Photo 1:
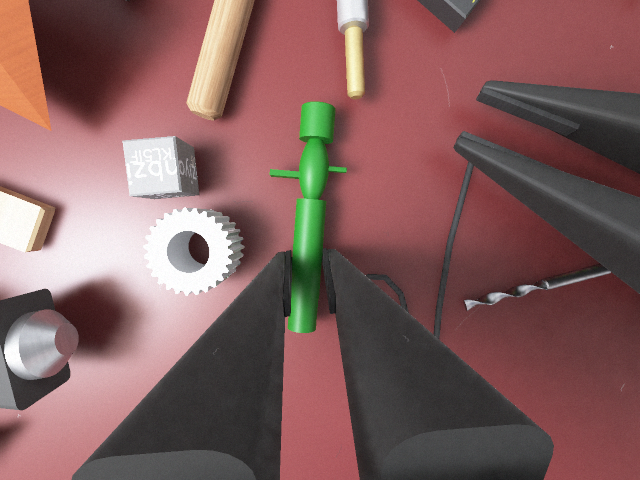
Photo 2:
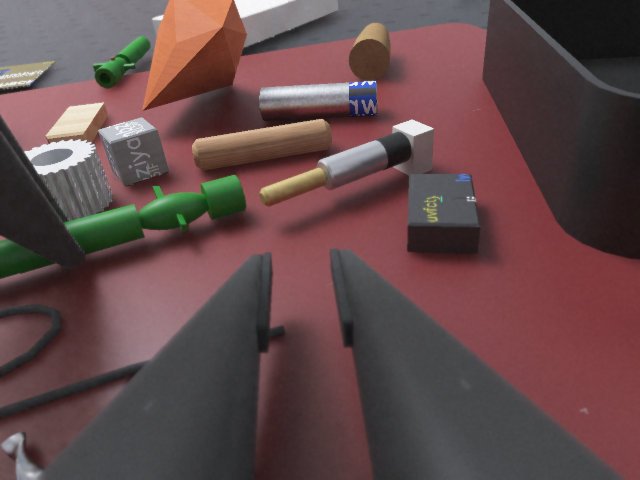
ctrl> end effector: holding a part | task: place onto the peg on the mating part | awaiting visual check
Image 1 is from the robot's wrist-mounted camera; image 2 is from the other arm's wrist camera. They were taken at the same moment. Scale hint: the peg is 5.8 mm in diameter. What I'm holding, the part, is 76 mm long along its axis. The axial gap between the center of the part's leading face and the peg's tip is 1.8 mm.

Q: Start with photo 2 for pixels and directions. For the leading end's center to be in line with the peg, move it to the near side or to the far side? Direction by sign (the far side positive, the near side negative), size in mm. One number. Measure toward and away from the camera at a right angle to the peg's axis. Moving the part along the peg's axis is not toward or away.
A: -12.1

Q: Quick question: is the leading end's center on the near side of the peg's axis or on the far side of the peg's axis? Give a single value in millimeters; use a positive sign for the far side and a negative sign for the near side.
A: 12.1

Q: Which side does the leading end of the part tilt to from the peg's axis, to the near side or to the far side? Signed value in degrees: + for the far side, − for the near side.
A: -6.3

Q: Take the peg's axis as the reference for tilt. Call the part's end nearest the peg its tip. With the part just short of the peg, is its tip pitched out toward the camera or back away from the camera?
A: Out toward the camera

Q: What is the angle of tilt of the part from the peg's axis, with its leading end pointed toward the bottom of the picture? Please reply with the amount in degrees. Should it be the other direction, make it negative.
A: 4.1

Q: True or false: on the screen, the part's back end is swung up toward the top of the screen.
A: True

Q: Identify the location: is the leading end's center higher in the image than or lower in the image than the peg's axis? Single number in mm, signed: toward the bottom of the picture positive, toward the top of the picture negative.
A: -4.0
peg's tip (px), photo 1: (356, 97)
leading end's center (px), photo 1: (318, 107)
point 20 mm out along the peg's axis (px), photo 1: (359, 159)
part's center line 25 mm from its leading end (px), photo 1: (312, 182)
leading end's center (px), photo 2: (240, 192)
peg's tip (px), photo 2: (262, 198)
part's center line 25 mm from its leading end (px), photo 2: (160, 214)
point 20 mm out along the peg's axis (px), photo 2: (198, 222)
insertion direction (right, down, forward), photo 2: [0.84, -0.36, 0.40]
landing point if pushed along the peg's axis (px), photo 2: (245, 190)
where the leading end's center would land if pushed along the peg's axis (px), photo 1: (318, 101)
